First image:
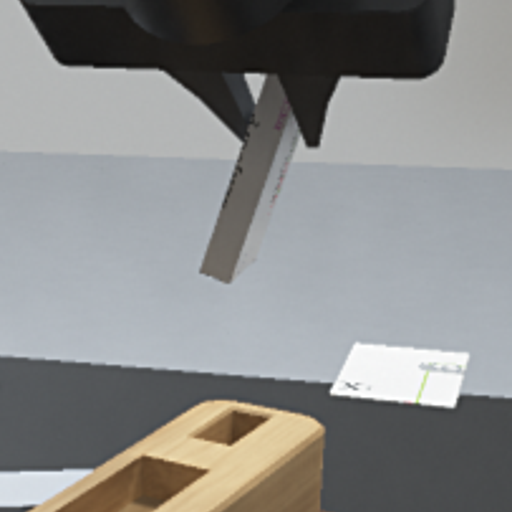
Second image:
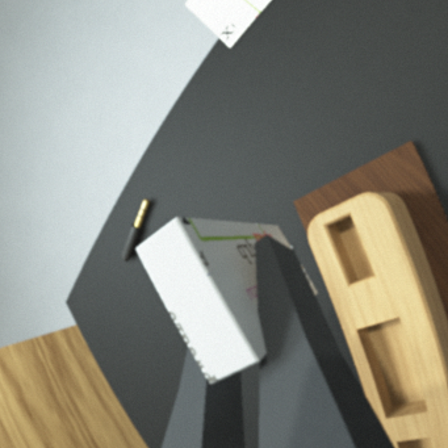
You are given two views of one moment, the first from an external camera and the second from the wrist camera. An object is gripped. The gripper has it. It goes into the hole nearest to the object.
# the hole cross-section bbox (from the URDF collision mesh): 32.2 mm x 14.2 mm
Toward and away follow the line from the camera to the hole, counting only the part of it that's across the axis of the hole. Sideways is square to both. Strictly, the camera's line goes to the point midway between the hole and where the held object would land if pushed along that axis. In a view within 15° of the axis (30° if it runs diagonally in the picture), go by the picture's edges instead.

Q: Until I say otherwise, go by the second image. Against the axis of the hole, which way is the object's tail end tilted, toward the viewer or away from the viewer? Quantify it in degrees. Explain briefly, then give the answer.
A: If it were straight, the object would be seen about 31° from end-on
It's seen about 13° from end-on
Its tail end leans 31 - 13 = 18° toward the viewer, so its tip points away from the viewer
So: 18° toward
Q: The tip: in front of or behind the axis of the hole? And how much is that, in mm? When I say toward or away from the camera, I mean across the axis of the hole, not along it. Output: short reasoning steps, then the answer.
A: The second image: tip at (285, 266), hole at (350, 250)
The first image: tip at (227, 266), hole at (231, 425)
Let g be the gap along the axis, d the offset away from the second image's camera, and s the offset downward in the second image
s ≈ -4.7 mm
In the second image it looks 23.8 mm out along the axis: 0.35 g + 0.94 d + 0.04 s = 23.8
In the first image it looks 52.0 mm out along the axis: 0.94 g + 0.14 d - 0.32 s = 52.0
Solving: g = 52.8 mm, d = 5.8 mm
So: 5.8 mm behind
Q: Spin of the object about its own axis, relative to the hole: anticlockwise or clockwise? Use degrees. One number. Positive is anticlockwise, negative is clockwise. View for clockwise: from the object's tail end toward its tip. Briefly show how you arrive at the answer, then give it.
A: Across its tip, its midline runs from (266, 234) to (304, 298)
Matched to the hole, that would run from (271, 231) to (299, 300)
So it's rolled about 9° anticlockwise
So: 9
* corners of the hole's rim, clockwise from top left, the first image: (190, 435), (233, 407), (271, 415), (229, 444)
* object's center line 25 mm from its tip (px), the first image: (252, 197)
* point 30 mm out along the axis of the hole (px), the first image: (235, 339)
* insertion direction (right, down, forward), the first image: [0.03, 0.94, 0.33]
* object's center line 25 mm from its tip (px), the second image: (268, 273)
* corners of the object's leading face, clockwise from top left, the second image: (256, 241), (277, 227), (316, 291), (293, 304)
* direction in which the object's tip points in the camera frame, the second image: [0.36, -0.05, 0.93]
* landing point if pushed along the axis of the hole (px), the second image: (336, 246)
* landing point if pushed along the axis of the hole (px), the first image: (222, 417)
